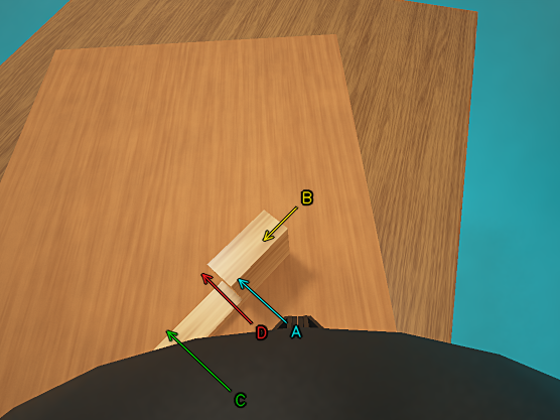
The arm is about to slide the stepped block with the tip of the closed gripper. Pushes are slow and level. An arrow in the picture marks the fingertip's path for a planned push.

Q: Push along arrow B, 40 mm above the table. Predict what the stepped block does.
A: It slides along with almost no turn.
